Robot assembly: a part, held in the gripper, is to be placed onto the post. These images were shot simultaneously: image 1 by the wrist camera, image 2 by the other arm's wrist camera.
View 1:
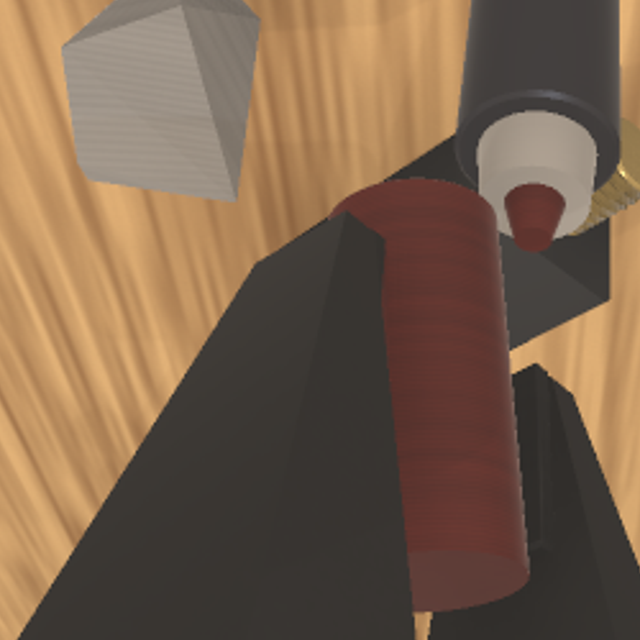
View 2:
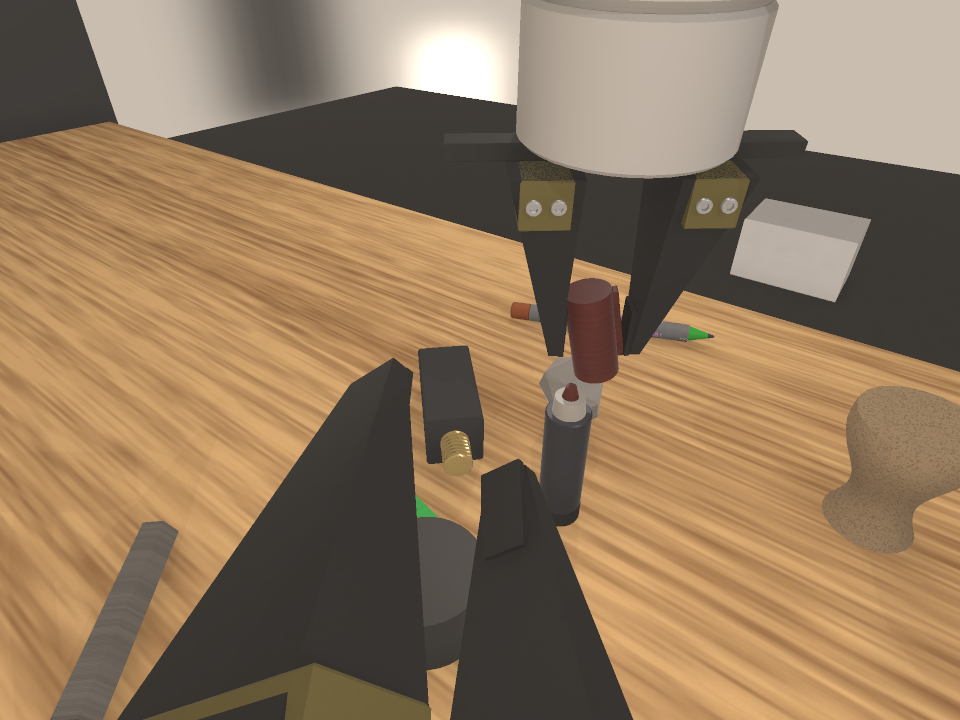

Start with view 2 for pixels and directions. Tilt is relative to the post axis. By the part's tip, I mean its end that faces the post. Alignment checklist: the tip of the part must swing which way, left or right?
left
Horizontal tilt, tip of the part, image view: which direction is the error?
Right
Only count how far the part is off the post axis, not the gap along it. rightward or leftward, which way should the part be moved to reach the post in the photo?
leftward
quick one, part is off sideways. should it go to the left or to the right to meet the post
to the left
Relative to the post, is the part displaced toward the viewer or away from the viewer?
Away from the viewer
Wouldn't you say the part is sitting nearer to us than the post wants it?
No
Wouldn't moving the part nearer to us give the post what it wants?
Yes
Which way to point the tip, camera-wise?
Toward the camera.
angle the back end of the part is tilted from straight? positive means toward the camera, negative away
+4°
